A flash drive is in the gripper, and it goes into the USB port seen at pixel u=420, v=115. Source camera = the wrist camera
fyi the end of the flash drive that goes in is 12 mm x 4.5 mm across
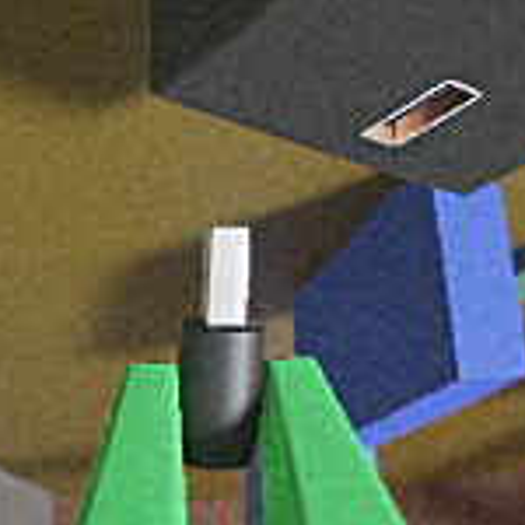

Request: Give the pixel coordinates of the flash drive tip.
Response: (225, 228)
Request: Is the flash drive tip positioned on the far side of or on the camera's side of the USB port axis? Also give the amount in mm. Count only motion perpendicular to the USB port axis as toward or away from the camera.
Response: 18.2 mm to the far side
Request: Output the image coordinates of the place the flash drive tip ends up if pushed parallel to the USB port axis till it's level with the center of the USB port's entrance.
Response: (224, 205)
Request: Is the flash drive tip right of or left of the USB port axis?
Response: left
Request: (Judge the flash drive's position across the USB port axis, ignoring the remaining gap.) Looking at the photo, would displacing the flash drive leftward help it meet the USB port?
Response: No
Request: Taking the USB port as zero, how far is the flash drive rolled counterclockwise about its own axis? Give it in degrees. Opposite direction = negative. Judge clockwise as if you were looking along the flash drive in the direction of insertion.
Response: 32.1
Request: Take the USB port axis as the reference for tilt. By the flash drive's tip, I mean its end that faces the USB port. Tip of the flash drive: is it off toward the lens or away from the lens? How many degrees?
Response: Toward the lens, 20.7°
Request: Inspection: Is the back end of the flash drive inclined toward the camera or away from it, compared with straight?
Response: The back end is inclined 20.7° away from the camera.
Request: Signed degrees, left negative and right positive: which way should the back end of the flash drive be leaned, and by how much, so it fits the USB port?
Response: +6.5°
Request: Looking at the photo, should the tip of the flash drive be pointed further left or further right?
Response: It should be pointed further left.
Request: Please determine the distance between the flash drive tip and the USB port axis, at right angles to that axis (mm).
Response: 30.3
